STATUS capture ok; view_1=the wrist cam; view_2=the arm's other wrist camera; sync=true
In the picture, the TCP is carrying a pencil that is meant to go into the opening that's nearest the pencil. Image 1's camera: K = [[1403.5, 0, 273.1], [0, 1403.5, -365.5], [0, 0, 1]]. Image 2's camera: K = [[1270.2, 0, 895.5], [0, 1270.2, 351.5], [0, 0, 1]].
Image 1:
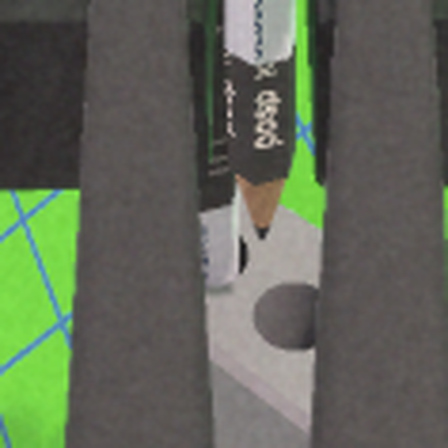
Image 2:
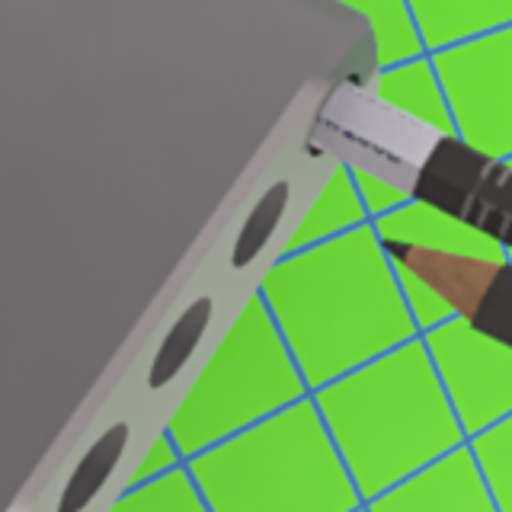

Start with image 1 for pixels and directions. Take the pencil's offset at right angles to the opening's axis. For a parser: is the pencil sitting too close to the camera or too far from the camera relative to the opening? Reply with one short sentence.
It is too far from the camera.
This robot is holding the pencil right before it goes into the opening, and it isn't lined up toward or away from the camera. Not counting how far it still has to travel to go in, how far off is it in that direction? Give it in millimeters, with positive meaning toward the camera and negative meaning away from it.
-0.9 mm
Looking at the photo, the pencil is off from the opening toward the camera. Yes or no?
No
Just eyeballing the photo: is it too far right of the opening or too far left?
It's too far left.
